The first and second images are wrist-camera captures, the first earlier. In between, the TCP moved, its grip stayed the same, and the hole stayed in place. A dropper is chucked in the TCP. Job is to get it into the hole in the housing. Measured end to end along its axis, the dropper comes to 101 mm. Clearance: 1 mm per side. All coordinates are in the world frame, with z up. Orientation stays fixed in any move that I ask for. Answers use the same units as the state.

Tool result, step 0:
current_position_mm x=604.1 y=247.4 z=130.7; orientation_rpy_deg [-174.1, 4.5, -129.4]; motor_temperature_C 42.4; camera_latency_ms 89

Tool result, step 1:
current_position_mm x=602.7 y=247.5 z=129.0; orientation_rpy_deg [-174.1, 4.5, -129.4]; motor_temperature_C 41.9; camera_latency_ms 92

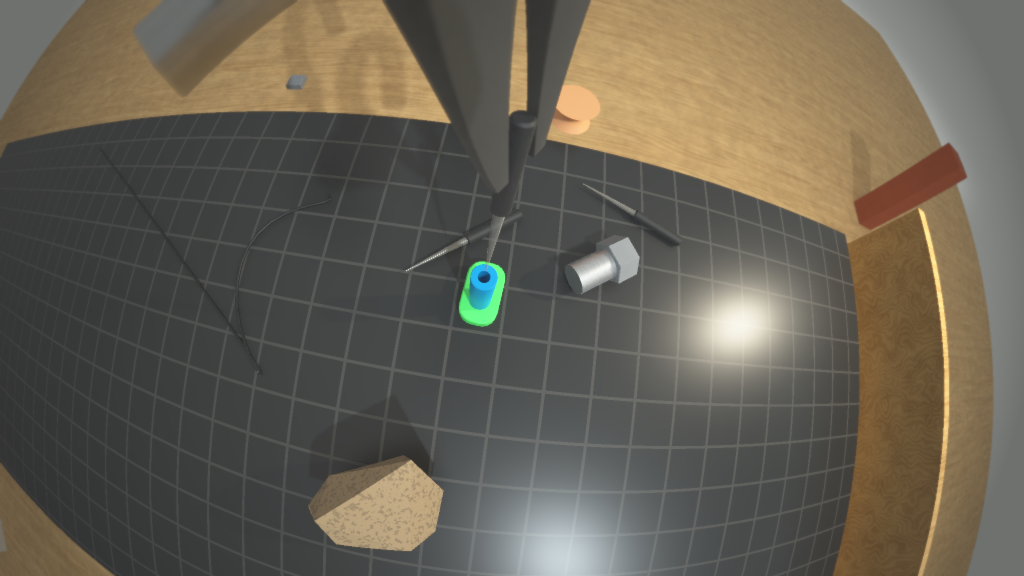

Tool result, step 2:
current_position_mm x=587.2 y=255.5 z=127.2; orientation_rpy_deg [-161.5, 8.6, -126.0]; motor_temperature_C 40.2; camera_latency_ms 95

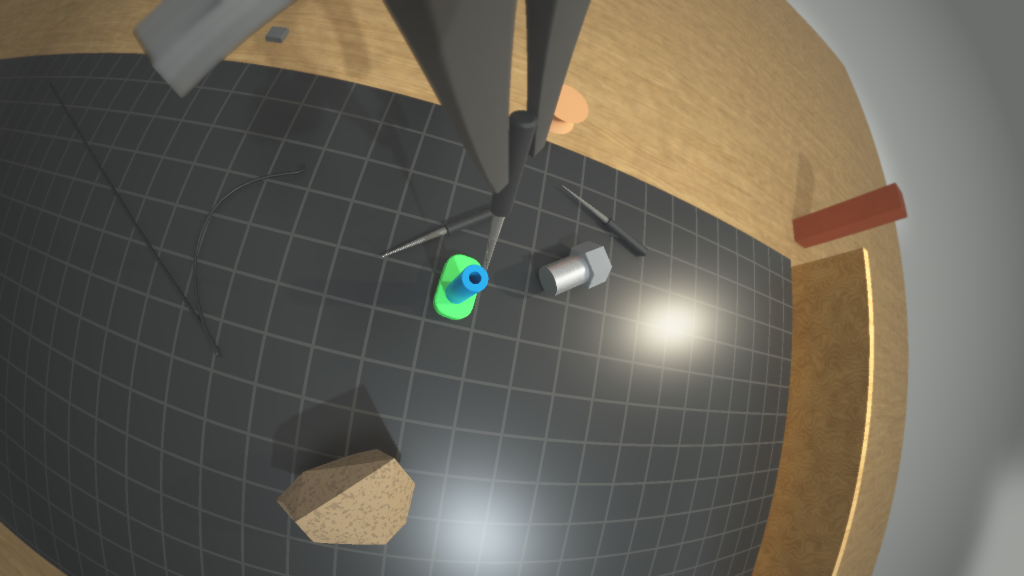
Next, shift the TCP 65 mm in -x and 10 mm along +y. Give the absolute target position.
x=522.2 y=265.5 z=127.2
